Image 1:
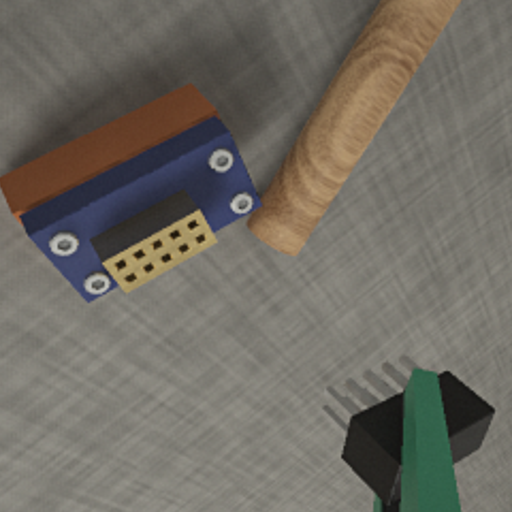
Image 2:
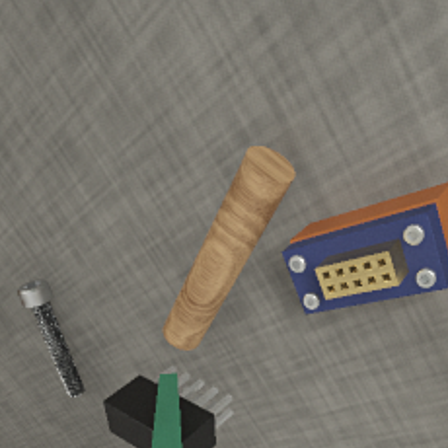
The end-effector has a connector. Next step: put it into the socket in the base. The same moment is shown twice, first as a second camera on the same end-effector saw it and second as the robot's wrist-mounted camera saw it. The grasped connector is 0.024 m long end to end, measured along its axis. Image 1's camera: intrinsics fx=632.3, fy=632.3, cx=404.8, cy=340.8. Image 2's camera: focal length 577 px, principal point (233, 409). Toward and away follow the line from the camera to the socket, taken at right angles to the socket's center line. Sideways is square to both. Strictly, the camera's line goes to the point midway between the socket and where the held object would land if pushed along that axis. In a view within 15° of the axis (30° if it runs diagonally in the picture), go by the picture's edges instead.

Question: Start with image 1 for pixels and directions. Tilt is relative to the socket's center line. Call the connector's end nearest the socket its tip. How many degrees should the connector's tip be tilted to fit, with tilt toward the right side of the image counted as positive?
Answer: 8°
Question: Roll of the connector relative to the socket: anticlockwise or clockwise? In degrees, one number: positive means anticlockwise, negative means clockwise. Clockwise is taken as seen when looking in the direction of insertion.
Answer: -27
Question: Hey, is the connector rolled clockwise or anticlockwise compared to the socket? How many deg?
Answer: 27° clockwise
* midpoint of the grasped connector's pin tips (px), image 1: (364, 382)
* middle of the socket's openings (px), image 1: (162, 252)
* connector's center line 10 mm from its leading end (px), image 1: (396, 411)
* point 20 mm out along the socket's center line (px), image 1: (191, 297)
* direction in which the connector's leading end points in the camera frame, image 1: [-0.67, -0.56, 0.49]
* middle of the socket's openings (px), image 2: (355, 276)
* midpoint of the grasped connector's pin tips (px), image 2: (201, 389)
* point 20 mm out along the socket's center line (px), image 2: (331, 303)
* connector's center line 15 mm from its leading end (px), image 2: (165, 419)
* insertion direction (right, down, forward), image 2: [0.50, -0.56, 0.65]
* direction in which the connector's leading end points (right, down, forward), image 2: [0.61, -0.54, 0.57]
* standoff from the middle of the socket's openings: 67.5 mm
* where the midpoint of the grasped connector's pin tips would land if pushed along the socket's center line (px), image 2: (304, 286)
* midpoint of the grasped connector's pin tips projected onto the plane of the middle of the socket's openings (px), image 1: (230, 215)
